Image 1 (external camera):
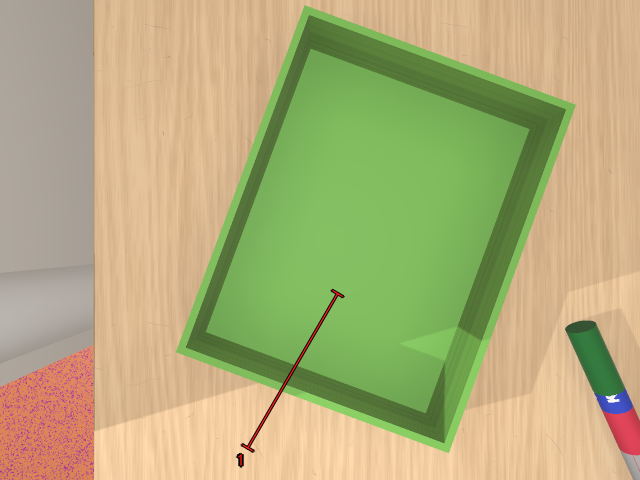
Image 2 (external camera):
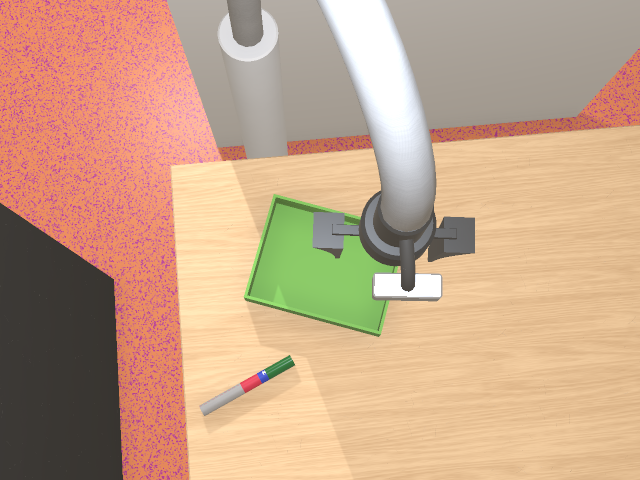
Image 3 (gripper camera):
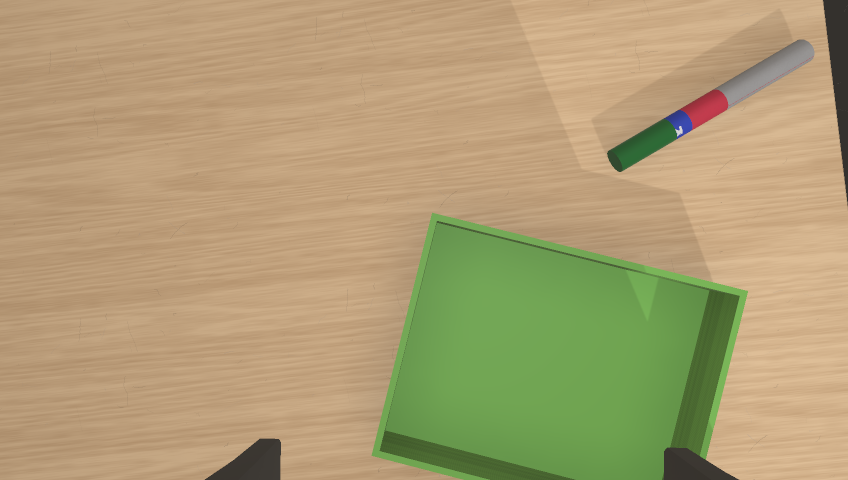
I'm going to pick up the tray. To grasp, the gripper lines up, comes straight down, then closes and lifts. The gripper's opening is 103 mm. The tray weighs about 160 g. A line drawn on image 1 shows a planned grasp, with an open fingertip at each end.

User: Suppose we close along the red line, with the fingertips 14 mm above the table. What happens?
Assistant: It's held firmly, and lifts cleanly.
